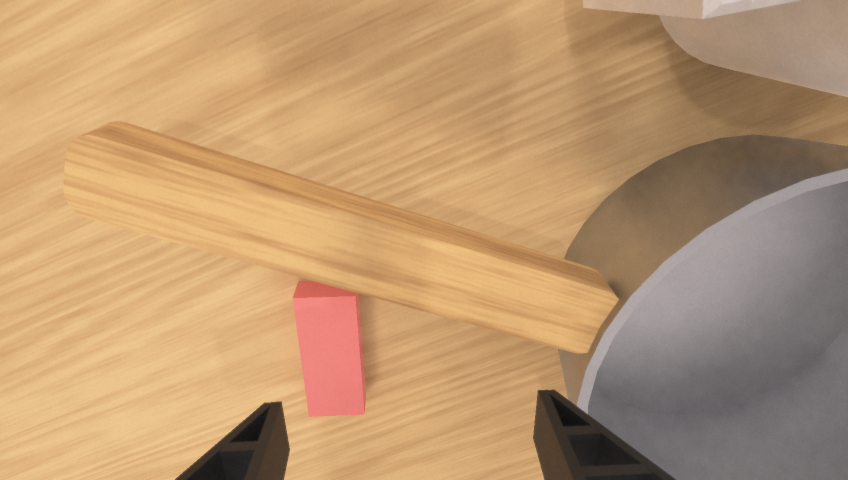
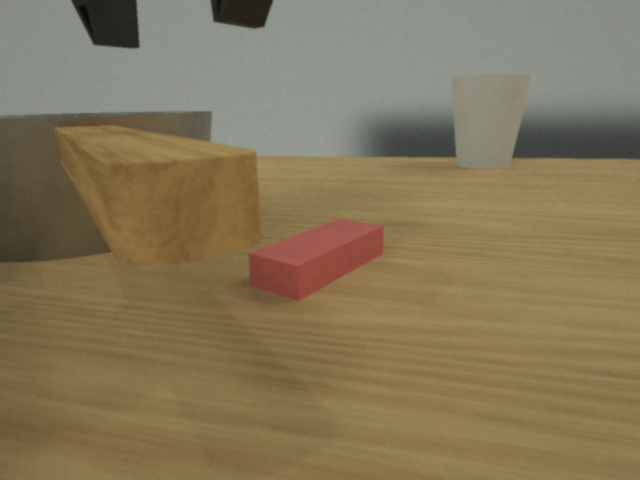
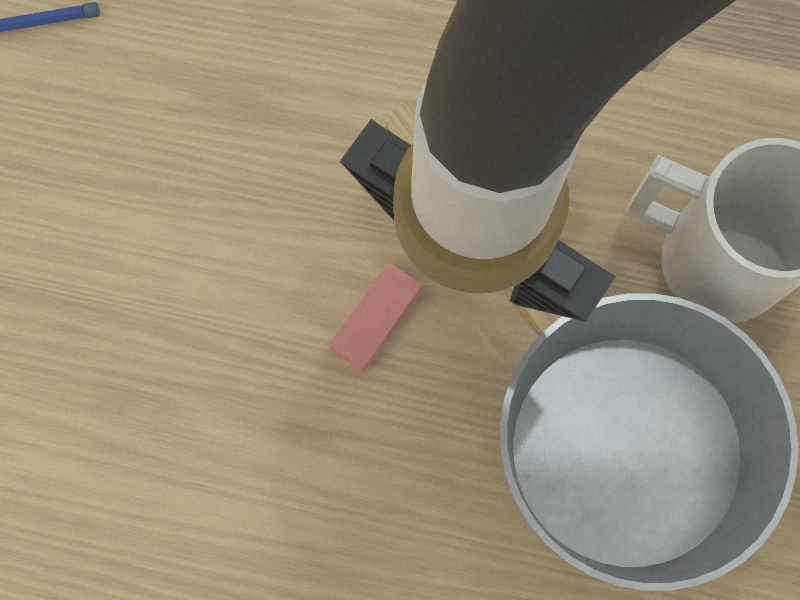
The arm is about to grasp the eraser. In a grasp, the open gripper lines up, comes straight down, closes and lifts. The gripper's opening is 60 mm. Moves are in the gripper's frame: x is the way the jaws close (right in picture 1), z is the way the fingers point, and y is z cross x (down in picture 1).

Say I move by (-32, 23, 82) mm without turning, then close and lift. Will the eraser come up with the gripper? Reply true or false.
true

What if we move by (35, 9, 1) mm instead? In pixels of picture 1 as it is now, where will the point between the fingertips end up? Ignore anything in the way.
(551, 438)
